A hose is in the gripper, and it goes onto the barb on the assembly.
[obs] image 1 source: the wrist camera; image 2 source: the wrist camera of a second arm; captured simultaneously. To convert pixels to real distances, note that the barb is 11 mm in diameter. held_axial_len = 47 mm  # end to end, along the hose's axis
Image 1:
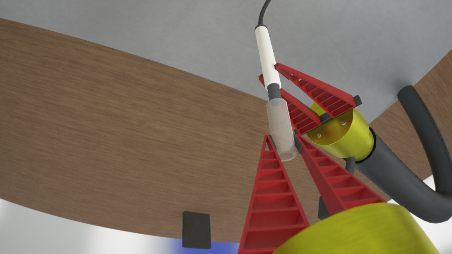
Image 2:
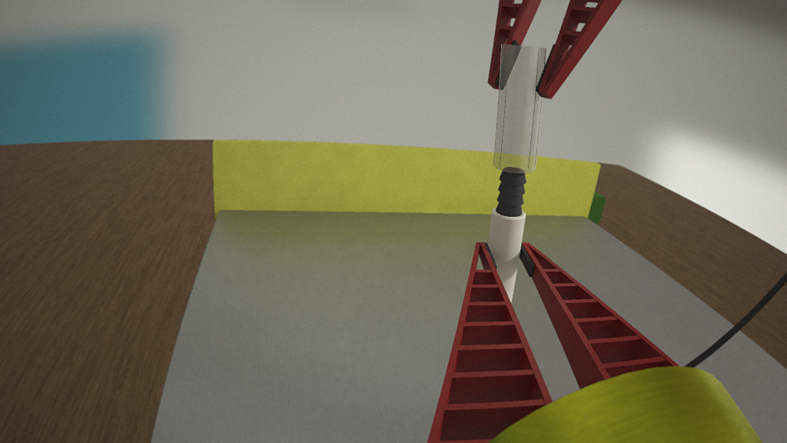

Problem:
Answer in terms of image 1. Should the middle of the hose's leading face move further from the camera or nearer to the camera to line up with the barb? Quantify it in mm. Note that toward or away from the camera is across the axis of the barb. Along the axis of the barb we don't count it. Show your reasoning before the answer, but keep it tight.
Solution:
Image 1: leading end at [276, 104], barb at [276, 103]
Image 2: leading end at [514, 167], barb at [513, 170]
Let g be the gap along the axis, d the offset away from image 1's camera, and s the offset to the right in image 1
s ≈ -0.1 mm
In image 1 it looks 0.9 mm out along the axis: 0.79 g + 0.61 d = 0.9
In image 2 it looks 1.2 mm out along the axis: 0.96 g - 0.27 d - 0.08 s = 1.2
Solving: g = 1.2 mm, d = -0.1 mm
=> 0.1 mm further
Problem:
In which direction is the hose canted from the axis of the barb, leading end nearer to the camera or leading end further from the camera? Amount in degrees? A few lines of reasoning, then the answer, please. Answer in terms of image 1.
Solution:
If it were straight, the hose would be seen about 52° from end-on
It's seen about 52° from end-on
Its back end leans 52 - 52 = 0°
=> 0°
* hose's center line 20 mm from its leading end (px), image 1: [280, 124]
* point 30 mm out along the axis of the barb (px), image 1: [281, 134]
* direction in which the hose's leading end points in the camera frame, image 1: [-0.02, -0.83, 0.55]
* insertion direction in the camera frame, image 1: [-0.02, -0.83, 0.55]
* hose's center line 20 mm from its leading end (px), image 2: [518, 116]
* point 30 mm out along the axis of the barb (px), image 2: [521, 93]
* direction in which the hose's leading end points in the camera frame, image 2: [-0.01, 0.91, 0.41]
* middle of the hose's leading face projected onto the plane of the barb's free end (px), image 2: [513, 170]
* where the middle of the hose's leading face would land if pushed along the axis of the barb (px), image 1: [276, 103]
